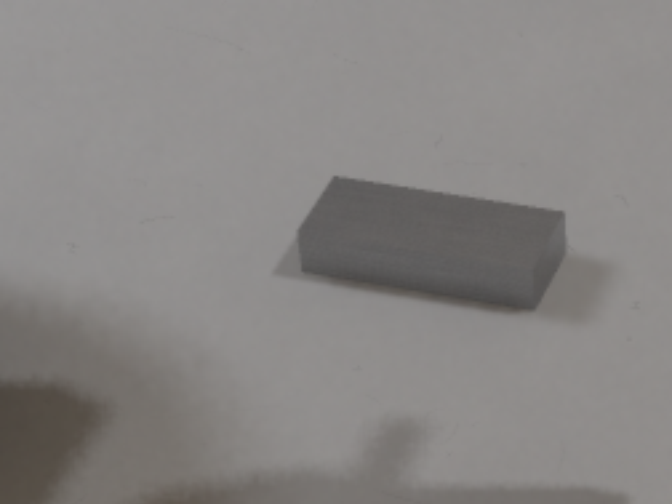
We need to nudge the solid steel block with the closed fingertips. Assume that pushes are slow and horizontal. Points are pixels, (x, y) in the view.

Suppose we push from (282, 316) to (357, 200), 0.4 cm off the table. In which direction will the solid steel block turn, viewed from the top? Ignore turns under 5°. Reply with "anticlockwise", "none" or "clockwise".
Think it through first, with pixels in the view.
In the view, it goes mostly up.
The center of mass is at (432, 242). Projected to the push's height, it's at (433, 250).
The push's line passes left of the center of mass.
Pushing up, left of the center of mass, turns it clockwise.
Answer: clockwise
